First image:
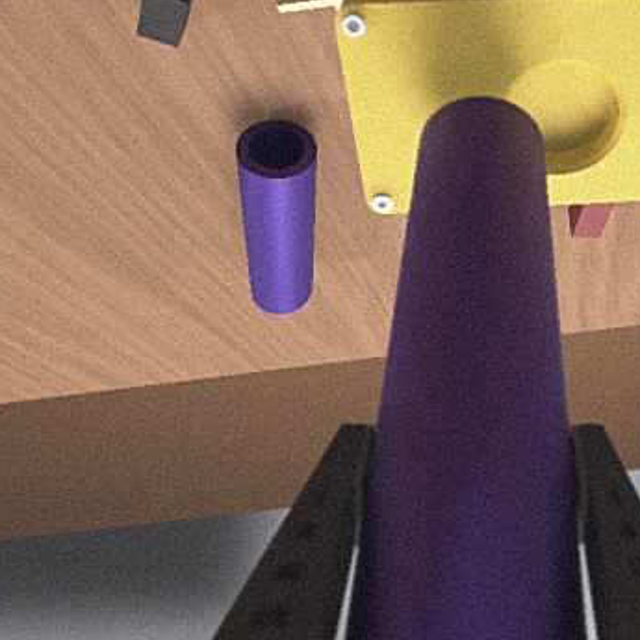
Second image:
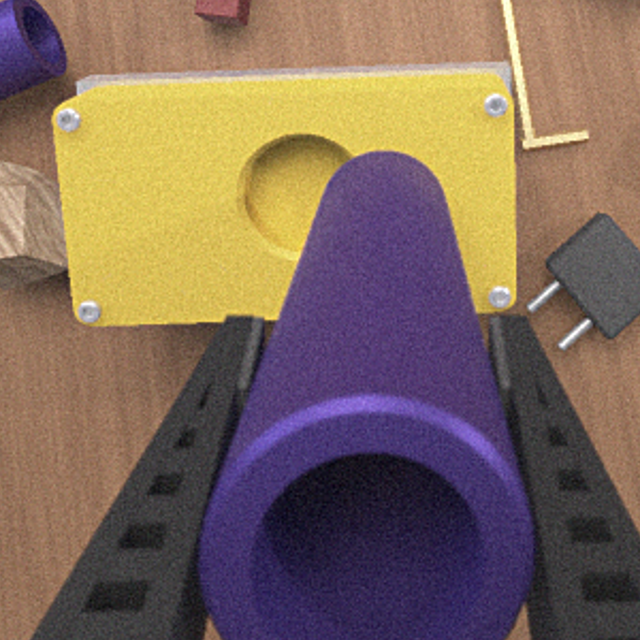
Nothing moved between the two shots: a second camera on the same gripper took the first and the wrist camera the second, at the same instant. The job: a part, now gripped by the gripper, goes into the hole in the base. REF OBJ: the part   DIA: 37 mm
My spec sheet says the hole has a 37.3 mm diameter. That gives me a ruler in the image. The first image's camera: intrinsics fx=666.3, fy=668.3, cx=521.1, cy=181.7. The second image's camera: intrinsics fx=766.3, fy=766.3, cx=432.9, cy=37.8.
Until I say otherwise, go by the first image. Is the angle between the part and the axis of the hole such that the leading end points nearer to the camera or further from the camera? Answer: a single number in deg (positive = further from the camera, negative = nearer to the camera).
-5
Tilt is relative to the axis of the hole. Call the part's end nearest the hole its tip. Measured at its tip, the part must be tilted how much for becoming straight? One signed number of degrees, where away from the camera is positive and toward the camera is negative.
+5°
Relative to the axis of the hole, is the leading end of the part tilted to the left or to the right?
right
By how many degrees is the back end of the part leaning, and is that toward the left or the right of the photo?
3°, toward the left.
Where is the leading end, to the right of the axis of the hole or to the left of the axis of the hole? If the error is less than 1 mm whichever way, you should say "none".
left
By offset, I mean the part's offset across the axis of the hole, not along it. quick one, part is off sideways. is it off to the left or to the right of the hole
to the left
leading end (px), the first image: (481,148)
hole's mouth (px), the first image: (561,120)
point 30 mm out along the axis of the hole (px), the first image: (574,172)
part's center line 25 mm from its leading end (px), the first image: (480,205)
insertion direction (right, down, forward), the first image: [-0.07, -0.56, 0.82]
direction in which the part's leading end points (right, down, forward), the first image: [-0.03, -0.64, 0.77]
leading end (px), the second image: (383,213)
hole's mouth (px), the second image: (303,198)
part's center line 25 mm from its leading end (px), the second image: (382,241)
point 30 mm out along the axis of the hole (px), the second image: (285,238)
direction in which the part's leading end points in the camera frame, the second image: [-0.05, -0.05, 1.00]
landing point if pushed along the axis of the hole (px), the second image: (386,195)
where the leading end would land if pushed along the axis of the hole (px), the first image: (480,124)
